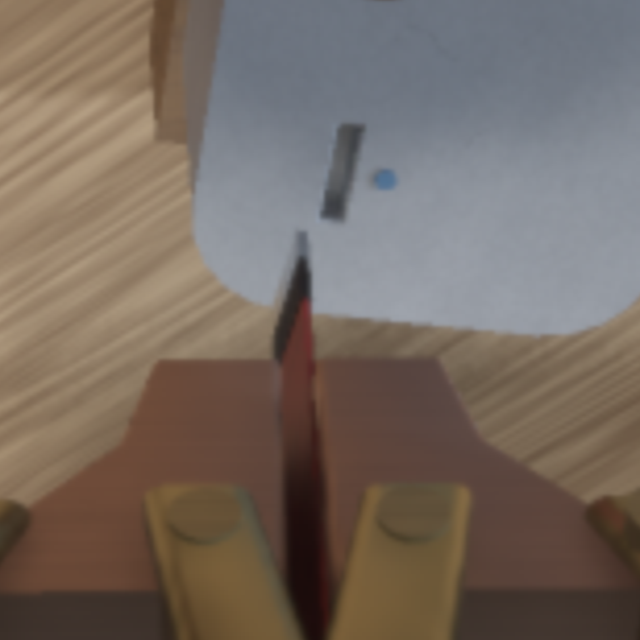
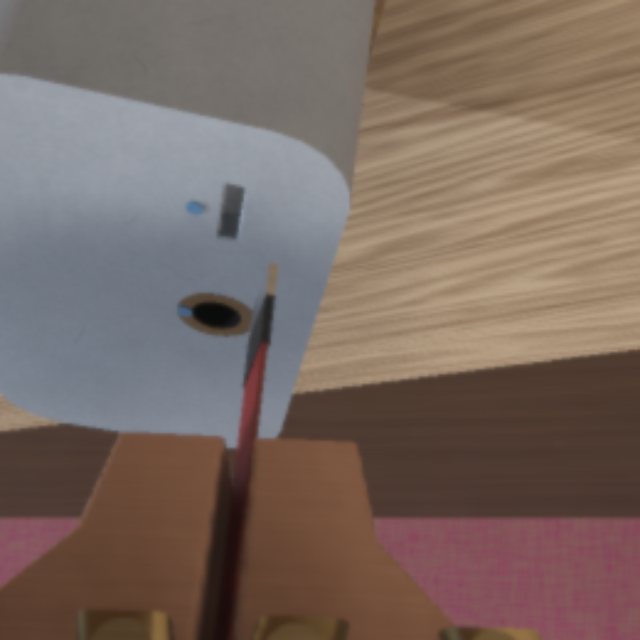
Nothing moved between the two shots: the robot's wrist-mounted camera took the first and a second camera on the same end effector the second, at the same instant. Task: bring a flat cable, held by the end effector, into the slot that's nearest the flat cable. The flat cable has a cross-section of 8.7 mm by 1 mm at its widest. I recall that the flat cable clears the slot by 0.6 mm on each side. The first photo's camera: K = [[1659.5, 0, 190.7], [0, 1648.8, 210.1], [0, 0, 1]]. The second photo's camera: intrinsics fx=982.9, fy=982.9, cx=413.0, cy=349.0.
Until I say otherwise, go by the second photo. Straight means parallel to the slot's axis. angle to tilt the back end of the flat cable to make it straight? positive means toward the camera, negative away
-4°

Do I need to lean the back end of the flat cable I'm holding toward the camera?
No.

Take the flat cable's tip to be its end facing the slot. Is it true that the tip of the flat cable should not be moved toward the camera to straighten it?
No

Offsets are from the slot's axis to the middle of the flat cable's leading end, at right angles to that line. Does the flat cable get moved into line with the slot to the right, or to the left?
left

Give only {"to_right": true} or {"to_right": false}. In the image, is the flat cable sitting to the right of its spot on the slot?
{"to_right": true}

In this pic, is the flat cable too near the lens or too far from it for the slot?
Too near

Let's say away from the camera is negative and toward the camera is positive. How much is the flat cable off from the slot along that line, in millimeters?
+4.0 mm

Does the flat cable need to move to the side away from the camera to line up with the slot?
Yes

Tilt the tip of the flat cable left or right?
Right

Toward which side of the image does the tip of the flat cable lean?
Left

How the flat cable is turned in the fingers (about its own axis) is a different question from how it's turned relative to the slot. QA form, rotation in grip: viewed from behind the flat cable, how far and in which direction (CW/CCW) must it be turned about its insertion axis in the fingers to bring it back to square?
15° CCW

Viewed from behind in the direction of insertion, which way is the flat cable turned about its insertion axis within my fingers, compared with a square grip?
Clockwise

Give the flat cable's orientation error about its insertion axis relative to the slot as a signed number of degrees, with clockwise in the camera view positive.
5°

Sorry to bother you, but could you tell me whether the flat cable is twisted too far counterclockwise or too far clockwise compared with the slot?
Clockwise

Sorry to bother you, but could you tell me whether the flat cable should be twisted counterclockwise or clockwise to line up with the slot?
Counterclockwise
